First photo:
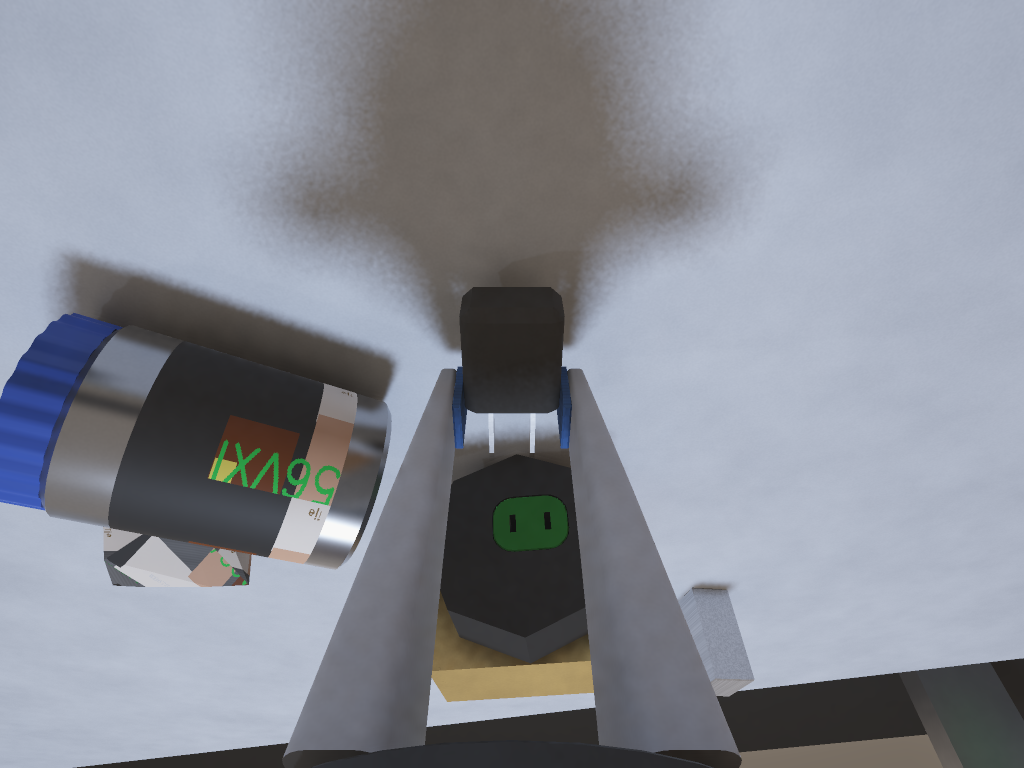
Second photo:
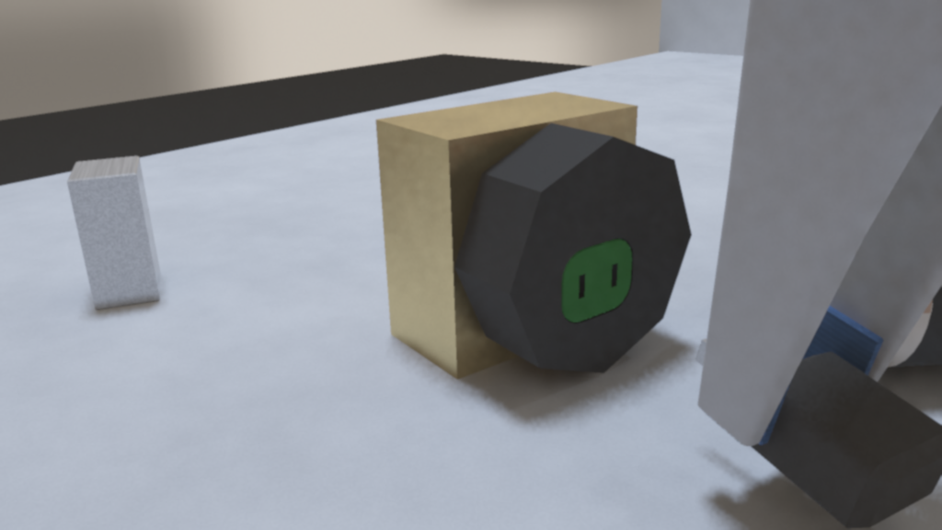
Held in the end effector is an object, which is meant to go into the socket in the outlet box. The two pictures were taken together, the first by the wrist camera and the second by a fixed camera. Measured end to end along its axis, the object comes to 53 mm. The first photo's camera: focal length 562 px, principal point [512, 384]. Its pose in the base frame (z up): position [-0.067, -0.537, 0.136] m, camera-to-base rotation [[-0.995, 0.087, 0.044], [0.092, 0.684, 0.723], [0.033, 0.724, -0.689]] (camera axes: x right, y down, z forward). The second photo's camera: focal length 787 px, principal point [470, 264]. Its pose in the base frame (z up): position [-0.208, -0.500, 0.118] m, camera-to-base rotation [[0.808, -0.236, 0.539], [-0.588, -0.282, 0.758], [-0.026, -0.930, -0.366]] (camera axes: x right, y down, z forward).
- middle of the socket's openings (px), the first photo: [530, 521]
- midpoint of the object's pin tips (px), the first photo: [511, 447]
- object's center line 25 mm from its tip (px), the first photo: [511, 383]
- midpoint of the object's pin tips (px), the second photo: [718, 342]
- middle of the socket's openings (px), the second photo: [598, 280]
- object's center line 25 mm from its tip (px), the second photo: [799, 403]
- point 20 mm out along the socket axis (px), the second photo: [652, 303]
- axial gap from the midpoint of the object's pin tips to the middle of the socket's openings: 39.2 mm
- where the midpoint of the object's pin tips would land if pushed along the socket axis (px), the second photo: [605, 293]
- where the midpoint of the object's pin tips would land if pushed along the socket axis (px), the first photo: [521, 510]
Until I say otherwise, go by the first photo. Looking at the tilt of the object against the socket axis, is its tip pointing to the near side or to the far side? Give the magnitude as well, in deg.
near side, 11°
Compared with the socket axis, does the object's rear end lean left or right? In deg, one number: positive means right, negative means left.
6
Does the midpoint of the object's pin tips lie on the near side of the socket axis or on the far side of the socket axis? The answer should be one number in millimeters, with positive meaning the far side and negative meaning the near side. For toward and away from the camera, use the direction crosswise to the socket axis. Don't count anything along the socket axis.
5.0
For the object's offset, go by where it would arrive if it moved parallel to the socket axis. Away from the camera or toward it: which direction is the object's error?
Away from the camera.
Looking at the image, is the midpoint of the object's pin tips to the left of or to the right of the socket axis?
left
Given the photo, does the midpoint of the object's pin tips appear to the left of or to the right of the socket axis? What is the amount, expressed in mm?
left, 2.5 mm
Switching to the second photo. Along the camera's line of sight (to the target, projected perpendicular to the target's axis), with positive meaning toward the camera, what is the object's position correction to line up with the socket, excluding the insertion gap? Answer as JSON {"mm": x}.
{"mm": 4.9}
